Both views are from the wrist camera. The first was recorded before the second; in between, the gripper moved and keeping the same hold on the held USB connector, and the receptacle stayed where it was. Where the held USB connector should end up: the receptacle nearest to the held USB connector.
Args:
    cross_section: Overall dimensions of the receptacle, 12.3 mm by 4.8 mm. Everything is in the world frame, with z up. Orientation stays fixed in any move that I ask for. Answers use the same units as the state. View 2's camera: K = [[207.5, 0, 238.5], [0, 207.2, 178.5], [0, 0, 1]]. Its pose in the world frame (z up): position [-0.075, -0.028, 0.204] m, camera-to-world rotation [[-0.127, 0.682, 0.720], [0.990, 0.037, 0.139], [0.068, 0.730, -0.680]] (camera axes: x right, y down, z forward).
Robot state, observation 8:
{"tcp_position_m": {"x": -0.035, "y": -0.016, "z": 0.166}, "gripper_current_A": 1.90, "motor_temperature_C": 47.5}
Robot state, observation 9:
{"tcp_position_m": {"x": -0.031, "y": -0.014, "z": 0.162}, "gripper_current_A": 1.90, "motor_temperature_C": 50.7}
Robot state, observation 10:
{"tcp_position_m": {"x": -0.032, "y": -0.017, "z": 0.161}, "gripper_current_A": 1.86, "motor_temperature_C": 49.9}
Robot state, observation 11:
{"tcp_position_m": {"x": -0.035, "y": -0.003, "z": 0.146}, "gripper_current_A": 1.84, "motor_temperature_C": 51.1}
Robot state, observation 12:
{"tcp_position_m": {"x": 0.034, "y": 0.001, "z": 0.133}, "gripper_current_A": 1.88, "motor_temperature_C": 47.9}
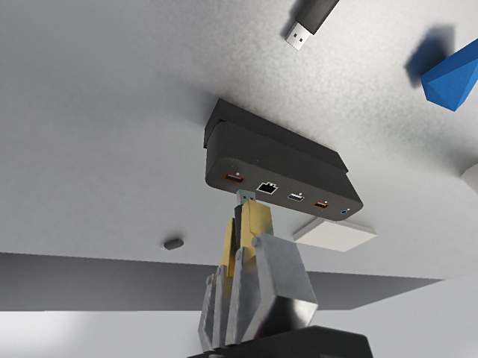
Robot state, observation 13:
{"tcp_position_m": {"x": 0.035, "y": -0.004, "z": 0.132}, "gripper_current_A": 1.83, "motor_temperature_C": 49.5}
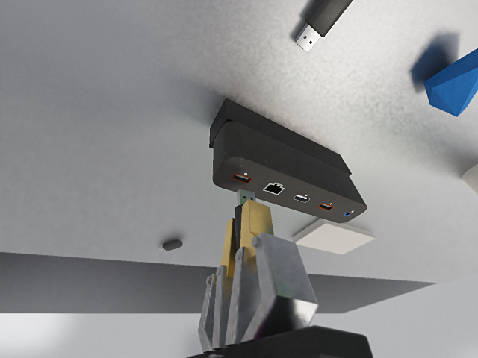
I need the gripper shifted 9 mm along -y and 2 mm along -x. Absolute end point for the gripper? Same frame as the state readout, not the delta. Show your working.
Now at {"x": 0.035, "y": -0.004, "z": 0.132}
Move by {"x": -0.002, "y": -0.009, "z": 0.000}
x: 0.035 - 0.002 = 0.033
y: -0.004 - 0.009 = -0.013
z: 0.132 + 0.000 = 0.132
Answer: {"x": 0.033, "y": -0.013, "z": 0.132}

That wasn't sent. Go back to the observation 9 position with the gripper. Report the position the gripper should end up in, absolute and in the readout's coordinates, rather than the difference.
{"x": -0.031, "y": -0.014, "z": 0.162}
